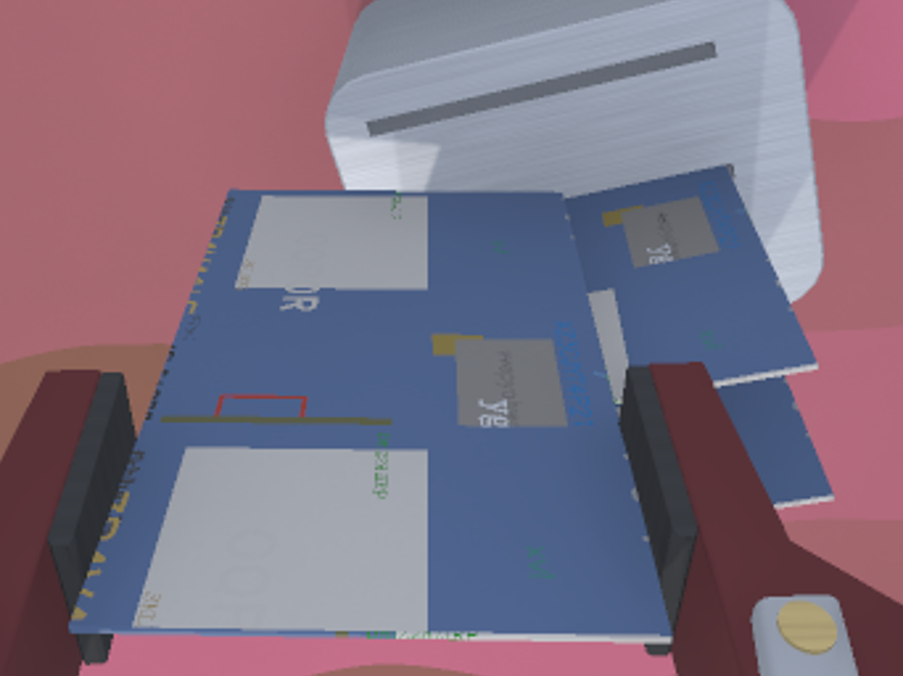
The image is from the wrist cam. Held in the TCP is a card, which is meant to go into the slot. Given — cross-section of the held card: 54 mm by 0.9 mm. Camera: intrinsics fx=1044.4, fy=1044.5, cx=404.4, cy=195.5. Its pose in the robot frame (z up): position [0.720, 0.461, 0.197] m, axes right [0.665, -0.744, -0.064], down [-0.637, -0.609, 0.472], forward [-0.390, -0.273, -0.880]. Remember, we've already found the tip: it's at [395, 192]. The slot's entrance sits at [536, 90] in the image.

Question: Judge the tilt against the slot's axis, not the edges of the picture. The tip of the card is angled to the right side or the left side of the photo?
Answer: It is angled to the left side.
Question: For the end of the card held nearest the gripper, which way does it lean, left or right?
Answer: right
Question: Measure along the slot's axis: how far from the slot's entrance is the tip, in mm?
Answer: 5 mm
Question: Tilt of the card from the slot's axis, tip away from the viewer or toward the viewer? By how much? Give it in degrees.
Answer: 1 degree away
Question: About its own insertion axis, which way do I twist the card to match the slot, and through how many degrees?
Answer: Counterclockwise, through 16 degrees.
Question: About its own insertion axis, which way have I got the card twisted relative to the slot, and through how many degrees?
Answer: Clockwise, through 16 degrees.
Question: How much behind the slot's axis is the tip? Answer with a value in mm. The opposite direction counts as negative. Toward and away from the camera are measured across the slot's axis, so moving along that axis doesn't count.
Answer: 16
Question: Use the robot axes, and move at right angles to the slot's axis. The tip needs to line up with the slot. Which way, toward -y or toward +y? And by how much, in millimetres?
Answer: 6 mm -y
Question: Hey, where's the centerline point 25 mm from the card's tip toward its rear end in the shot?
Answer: [390, 274]
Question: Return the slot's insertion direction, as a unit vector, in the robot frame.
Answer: [0.00, 0.00, -1.00]
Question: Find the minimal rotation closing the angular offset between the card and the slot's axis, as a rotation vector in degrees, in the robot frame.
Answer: [-2, -2, 0]
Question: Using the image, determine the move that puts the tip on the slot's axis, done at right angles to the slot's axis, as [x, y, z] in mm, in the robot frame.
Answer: [26.8, -5.7, 0.0]
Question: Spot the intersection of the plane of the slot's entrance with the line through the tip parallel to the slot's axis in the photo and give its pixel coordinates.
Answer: [397, 177]
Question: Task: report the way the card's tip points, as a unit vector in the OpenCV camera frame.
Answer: [0.02, -0.46, 0.89]
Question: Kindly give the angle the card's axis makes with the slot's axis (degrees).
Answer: 3
